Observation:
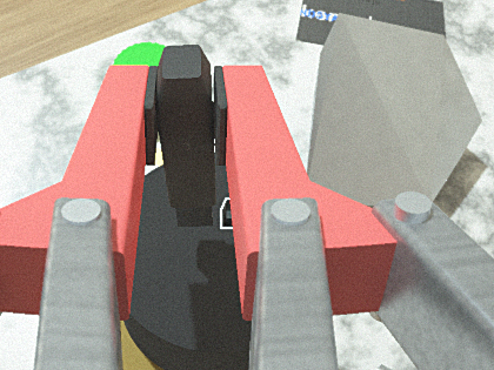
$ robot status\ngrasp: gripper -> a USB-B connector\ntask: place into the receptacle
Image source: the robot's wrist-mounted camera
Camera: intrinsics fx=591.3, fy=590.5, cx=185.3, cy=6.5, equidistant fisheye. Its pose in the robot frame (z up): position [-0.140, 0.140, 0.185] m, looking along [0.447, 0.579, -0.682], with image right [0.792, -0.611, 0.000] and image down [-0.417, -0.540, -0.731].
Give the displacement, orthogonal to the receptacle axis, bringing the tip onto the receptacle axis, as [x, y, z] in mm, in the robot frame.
[12.7, -2.2, 0.0]
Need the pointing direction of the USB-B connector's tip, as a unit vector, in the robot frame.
[-0.02, -0.12, -0.99]
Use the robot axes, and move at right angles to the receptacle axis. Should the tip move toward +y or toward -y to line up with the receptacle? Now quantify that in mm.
-y, 2.2 mm
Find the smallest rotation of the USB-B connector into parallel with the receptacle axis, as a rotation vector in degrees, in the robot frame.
[7, -1, 0]
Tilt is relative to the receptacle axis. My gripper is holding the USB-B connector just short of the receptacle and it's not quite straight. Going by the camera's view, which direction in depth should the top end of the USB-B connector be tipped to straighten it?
Toward the camera
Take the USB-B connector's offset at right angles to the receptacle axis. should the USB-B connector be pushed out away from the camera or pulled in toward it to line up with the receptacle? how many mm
pushed out away from the camera, 7.3 mm
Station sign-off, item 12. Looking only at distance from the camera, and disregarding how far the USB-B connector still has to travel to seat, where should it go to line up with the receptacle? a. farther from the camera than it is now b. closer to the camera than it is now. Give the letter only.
a
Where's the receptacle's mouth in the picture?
(239, 213)
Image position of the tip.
(195, 214)
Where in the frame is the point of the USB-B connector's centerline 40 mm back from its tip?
(184, 95)
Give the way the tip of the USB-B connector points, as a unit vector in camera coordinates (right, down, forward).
[0.06, 0.80, 0.60]
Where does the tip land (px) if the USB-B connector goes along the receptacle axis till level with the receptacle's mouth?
(194, 234)
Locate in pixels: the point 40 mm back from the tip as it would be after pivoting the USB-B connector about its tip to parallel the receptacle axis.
(198, 112)
